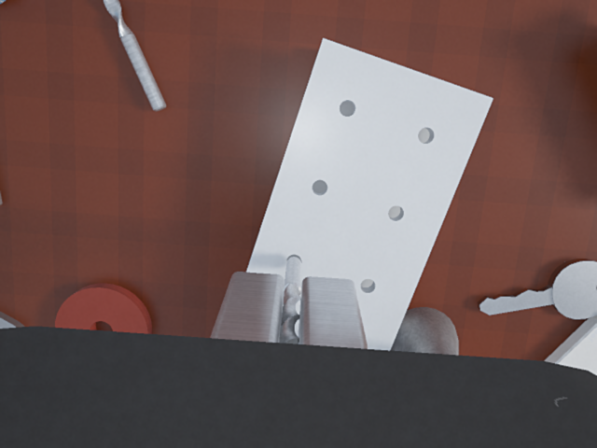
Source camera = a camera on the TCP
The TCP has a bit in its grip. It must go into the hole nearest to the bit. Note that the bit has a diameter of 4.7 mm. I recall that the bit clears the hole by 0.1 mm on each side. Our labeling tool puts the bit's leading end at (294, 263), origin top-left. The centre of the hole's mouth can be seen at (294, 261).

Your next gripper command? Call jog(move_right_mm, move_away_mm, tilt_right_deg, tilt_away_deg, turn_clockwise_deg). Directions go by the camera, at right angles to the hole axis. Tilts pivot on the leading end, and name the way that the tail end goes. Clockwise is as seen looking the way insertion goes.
jog(0.0, 0.1, 0, 0, 0)
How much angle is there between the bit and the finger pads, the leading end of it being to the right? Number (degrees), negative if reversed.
-0.1
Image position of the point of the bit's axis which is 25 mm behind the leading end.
(292, 290)
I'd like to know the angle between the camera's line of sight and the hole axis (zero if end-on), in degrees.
16.6
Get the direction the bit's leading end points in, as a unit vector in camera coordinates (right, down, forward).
[0.02, -0.19, 0.98]
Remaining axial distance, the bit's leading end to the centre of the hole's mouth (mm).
2.2 mm
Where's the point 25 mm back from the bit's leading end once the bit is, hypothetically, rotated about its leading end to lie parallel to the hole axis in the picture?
(292, 290)
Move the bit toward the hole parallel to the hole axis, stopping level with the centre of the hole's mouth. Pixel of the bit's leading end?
(294, 261)
